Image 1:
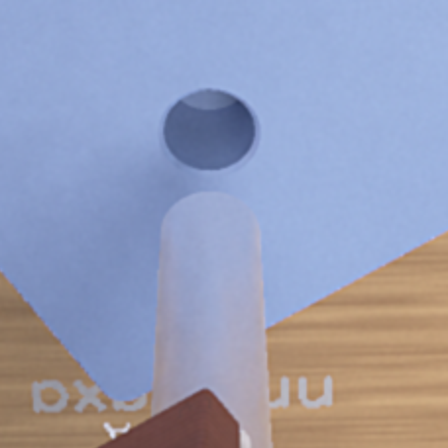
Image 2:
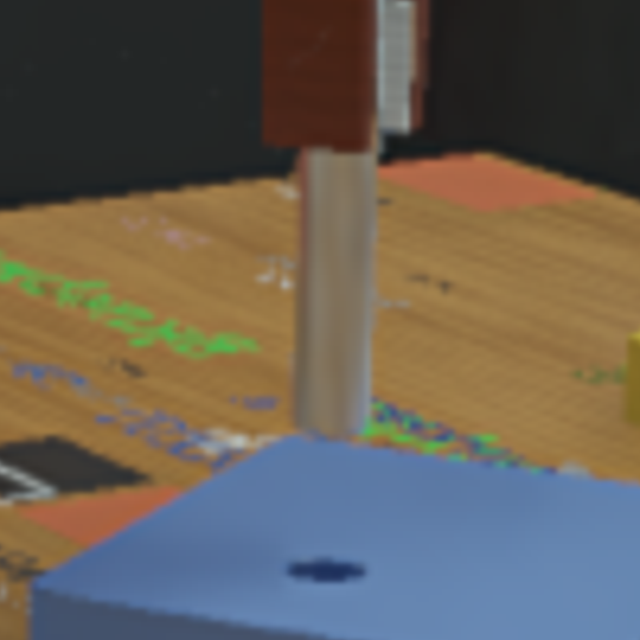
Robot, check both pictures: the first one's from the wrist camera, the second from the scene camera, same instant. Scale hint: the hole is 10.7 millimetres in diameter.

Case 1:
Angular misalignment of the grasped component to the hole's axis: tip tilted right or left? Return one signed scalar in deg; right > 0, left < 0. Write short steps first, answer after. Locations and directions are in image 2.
Tip at (329, 428)
30 mm back along its center line: (337, 204)
If it were straight, that would be at (337, 204)
The difference has a component of 0.1 px right
At about 7.78 px/mm, that's 0.1 / 7.78 = 0.0 mm
Its rear end leans asin(0.0 / 30) = 0° that way
Answer: 0
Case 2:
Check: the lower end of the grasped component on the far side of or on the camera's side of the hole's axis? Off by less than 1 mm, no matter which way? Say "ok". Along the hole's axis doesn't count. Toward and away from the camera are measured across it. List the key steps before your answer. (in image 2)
Image 2: tip at (329, 428), hole at (324, 568)
Image 1: tip at (210, 230), hole at (209, 133)
Let g be the gap along the axis, d the offset away from image 2's camera, and s the offset to the right in image 2
s ≈ 0.0 mm
In image 2 it looks 18.3 mm out along the axis: 0.96 g + 0.29 d = 18.3
In image 1 it looks 0.1 mm across the axis (right is positive): -0.83 d + 0.56 s = 0.1
Solving: g = 19.1 mm, d = -0.1 mm
Answer: ok
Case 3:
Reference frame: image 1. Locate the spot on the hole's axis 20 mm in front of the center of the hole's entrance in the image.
(209, 235)
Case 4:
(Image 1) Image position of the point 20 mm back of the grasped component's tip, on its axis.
(210, 358)
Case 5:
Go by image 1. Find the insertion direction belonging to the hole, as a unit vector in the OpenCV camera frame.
[-0.01, -0.34, 0.94]
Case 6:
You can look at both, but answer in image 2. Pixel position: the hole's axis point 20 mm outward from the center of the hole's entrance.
(329, 421)
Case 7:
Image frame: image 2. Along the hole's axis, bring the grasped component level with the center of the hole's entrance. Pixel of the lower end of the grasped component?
(324, 568)
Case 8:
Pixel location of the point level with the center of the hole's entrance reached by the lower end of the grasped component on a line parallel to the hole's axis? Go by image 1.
(210, 134)
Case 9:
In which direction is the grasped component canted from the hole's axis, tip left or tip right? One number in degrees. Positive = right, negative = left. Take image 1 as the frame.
0
